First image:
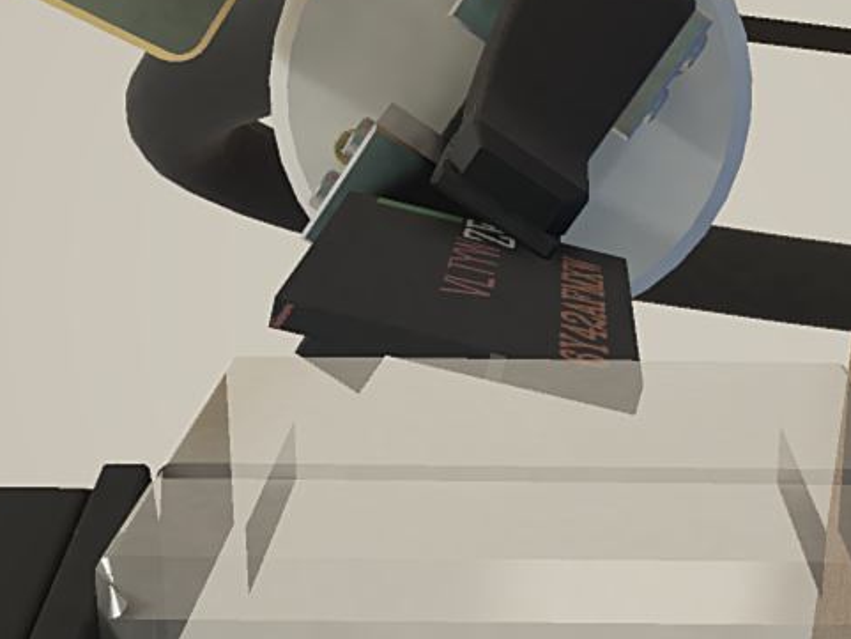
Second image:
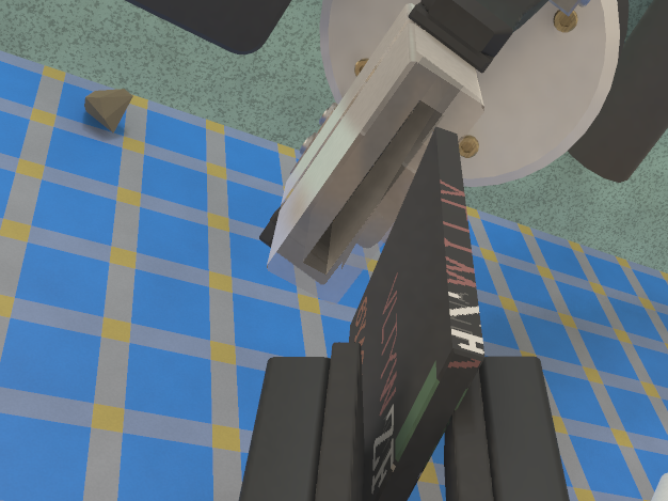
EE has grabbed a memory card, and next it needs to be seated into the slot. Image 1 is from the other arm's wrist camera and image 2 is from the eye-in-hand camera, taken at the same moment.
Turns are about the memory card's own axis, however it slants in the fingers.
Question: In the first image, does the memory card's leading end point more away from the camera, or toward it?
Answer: Toward
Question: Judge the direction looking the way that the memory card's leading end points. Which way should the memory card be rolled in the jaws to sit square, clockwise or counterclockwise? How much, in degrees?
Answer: 21° counterclockwise
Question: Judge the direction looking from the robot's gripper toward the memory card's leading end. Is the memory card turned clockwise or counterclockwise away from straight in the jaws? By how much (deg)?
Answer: 21° clockwise
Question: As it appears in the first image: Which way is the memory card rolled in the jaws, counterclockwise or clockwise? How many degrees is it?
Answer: 21° counterclockwise
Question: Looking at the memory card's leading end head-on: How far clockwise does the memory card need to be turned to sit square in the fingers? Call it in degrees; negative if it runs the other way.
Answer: +21
